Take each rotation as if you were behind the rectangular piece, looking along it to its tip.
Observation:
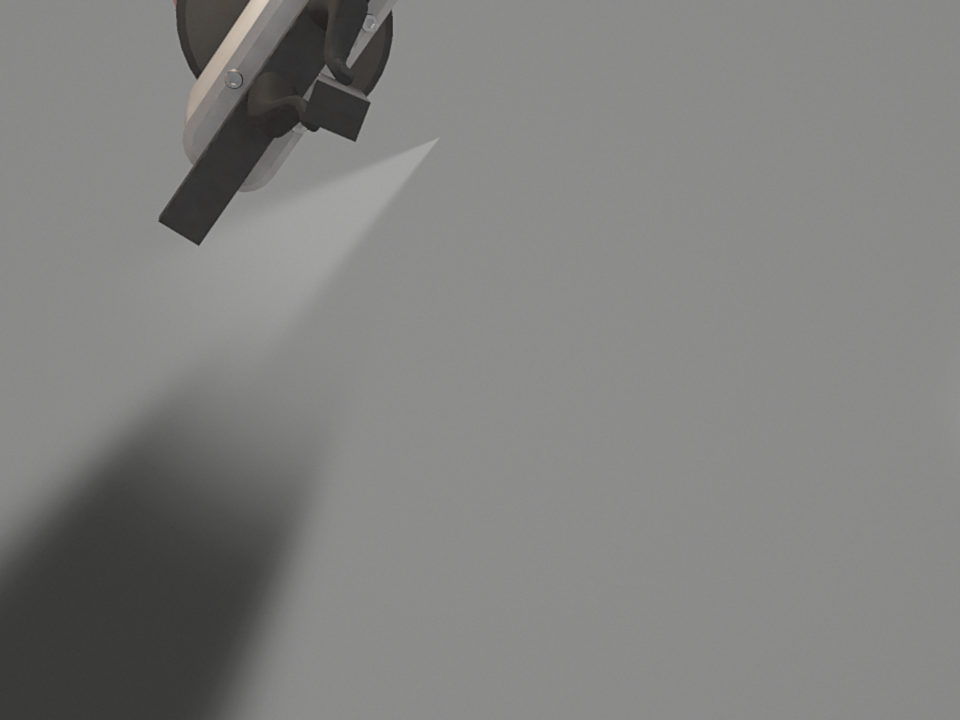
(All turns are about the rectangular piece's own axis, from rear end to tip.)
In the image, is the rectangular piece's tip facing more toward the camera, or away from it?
Toward

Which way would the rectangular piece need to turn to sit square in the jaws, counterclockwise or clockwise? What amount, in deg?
14.1 deg counterclockwise

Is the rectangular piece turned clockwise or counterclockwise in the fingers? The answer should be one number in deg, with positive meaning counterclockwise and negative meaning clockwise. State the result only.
-14.1
